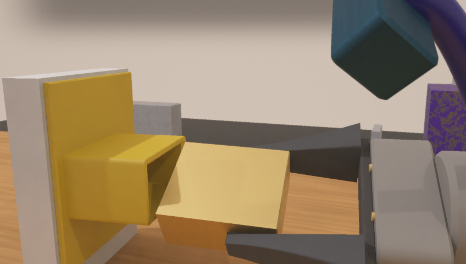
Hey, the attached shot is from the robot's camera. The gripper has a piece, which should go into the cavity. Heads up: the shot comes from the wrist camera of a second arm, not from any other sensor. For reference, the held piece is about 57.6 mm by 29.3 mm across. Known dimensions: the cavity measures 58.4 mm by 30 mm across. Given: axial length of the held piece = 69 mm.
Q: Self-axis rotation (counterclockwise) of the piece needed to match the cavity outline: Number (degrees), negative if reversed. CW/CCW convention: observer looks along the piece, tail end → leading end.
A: -32

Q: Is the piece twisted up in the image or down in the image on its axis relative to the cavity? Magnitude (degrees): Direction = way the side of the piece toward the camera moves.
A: 32° down

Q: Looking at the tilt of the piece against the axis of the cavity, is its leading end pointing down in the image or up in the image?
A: Up

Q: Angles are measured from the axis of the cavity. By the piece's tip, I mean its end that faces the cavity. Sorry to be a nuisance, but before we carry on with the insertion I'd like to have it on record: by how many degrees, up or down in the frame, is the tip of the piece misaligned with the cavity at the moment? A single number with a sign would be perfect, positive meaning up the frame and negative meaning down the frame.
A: +2°

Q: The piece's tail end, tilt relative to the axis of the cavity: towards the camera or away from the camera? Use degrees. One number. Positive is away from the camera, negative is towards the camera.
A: 1
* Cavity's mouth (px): [168, 176]
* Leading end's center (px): [175, 190]
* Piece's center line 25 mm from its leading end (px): [213, 194]
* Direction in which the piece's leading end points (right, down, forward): [-0.98, -0.08, 0.20]
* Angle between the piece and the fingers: 2°
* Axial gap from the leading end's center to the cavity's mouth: 5.8 mm
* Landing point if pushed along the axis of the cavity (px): [166, 189]
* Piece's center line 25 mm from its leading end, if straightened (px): [213, 193]
